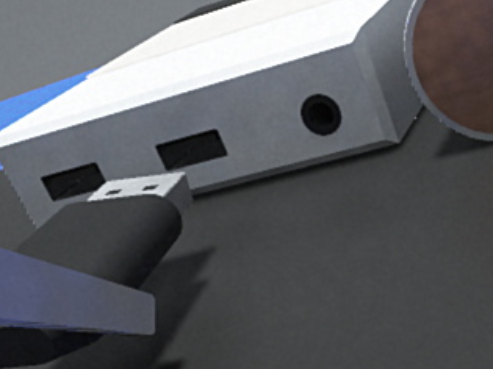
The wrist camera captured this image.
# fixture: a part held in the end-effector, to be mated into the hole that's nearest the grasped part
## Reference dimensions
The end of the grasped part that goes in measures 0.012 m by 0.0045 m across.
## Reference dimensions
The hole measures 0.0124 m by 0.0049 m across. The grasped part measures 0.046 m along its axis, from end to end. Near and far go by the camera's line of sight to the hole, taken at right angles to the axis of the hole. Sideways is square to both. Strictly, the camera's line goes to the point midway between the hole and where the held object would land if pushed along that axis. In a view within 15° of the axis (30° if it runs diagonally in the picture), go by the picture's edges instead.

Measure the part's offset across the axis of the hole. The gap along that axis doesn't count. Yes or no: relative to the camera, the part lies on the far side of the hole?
No
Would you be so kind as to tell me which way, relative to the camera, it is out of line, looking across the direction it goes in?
Toward the camera
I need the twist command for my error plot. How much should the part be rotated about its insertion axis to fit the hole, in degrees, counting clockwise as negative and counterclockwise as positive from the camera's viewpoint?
9°
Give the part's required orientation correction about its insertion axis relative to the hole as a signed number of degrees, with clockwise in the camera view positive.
-9°
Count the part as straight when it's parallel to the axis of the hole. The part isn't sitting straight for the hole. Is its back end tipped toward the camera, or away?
Toward
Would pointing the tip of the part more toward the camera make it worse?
No
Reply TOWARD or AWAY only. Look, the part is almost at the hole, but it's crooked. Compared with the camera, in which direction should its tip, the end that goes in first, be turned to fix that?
TOWARD
